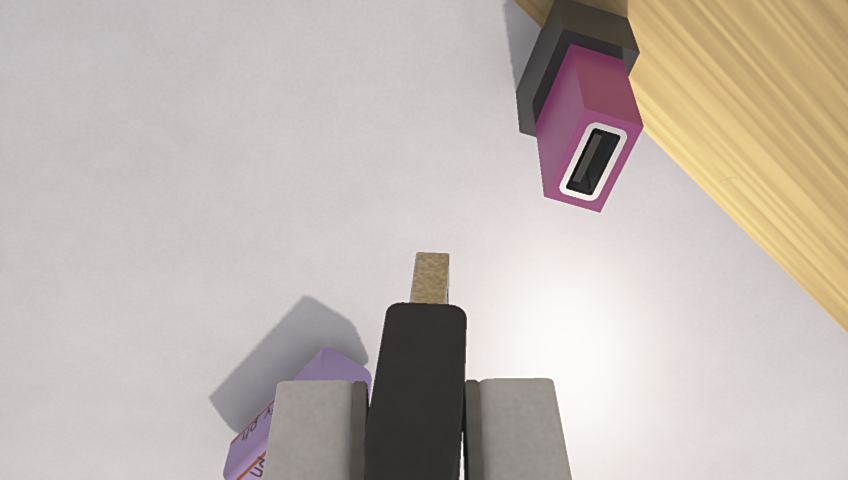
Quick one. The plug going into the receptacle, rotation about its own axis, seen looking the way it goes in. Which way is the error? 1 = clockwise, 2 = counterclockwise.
2
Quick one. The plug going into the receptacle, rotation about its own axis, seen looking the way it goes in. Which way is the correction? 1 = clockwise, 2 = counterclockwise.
1
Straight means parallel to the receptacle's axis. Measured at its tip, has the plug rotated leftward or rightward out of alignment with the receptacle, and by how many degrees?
Rightward, 2°
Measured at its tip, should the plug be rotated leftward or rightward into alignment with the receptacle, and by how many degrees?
Leftward, 2°
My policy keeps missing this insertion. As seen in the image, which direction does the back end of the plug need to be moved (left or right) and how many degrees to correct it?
Right, 2 degrees
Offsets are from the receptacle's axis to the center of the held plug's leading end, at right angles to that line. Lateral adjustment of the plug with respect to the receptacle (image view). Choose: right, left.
Right
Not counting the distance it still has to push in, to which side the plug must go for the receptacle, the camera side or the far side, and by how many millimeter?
To the far side, 4.9 mm.
